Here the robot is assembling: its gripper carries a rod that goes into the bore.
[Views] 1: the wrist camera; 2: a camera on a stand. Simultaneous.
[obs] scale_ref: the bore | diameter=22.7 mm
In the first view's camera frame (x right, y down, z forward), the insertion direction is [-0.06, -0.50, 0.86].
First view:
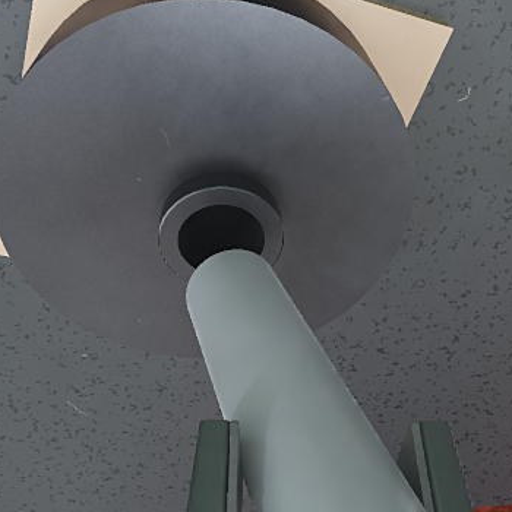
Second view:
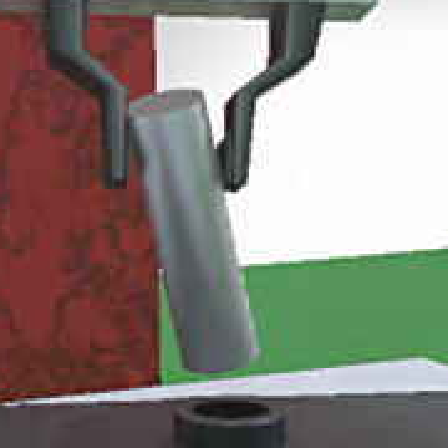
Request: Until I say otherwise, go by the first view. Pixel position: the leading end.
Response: (231, 291)
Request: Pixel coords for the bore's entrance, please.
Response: (221, 241)
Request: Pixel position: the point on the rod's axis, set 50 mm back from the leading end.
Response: (298, 432)
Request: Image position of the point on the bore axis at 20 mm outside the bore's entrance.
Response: (222, 292)
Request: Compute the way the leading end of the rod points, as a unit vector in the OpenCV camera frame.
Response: [-0.26, -0.30, 0.92]
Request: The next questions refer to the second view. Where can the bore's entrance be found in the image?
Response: (230, 409)
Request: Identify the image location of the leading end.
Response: (219, 356)
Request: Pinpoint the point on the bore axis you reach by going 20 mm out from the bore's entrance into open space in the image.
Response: (229, 342)
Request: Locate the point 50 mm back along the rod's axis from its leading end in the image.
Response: (185, 199)
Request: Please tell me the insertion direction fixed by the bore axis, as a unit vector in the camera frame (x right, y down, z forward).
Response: [0.04, 0.99, 0.15]
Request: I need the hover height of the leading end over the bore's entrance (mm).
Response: 14.8 mm
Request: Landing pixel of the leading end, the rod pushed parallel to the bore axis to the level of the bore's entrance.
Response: (220, 406)
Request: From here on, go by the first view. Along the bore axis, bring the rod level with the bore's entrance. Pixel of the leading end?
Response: (230, 254)
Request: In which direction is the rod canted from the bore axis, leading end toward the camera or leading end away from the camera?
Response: Away
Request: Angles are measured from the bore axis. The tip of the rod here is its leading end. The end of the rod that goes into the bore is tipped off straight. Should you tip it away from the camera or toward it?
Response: toward
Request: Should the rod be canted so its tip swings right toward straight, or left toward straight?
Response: Right
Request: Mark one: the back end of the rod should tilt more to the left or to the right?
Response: left
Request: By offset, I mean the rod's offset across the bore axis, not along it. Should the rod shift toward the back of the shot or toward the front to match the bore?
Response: Toward the front
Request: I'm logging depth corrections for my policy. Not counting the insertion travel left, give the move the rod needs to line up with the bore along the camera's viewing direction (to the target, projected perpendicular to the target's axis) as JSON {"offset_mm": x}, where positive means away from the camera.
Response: {"offset_mm": -4.4}
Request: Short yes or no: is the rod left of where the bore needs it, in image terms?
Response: No
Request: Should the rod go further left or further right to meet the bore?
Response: left
